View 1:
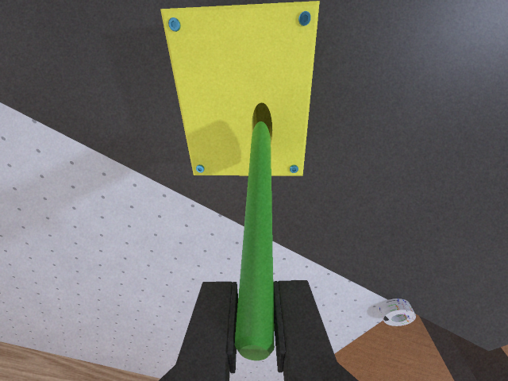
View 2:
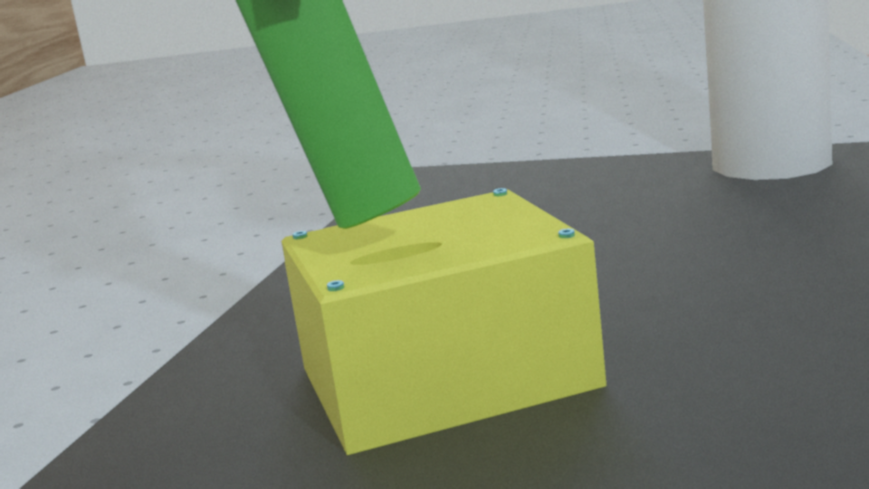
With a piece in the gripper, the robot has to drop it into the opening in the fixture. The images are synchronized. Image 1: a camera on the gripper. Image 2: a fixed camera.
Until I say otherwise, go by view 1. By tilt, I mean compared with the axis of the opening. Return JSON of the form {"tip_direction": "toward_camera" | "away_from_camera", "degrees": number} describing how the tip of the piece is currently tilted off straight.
{"tip_direction": "toward_camera", "degrees": 14.3}
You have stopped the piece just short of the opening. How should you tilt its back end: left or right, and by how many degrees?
Left, 2.9°
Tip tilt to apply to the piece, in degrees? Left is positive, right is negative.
-2.9°
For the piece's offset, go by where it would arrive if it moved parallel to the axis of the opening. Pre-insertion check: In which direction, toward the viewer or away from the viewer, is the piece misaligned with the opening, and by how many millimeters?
Away from the viewer, 2.5 mm
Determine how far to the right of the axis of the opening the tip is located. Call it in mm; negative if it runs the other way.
+0.4
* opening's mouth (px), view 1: [261, 130]
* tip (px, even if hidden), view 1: [261, 144]
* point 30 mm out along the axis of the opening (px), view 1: [259, 154]
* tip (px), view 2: [381, 211]
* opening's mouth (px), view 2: [396, 253]
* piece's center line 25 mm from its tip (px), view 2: [346, 131]
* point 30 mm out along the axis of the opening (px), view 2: [381, 151]
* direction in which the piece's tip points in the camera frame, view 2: [0.36, 0.85, 0.38]
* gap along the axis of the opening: 13.2 mm
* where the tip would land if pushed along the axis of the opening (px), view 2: [387, 255]
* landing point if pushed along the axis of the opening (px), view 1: [262, 135]
